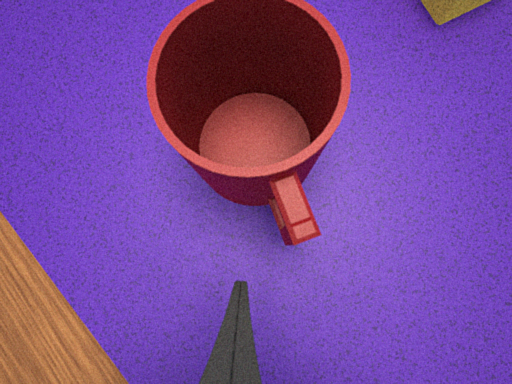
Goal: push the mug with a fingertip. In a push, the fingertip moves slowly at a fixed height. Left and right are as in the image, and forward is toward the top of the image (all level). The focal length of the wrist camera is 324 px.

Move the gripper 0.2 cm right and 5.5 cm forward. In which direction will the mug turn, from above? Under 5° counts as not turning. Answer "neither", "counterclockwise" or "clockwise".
neither
